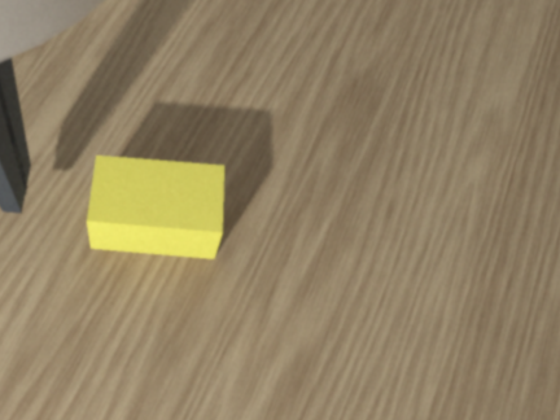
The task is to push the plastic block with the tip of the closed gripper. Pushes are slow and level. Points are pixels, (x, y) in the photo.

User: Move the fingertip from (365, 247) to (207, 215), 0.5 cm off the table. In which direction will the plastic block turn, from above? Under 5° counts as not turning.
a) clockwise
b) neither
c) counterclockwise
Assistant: b
